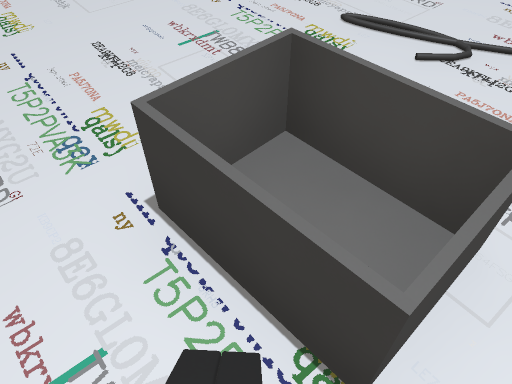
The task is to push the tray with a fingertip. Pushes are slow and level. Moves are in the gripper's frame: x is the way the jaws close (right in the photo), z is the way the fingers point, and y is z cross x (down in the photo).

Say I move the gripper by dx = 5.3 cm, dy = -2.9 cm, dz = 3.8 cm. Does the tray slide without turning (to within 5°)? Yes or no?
No
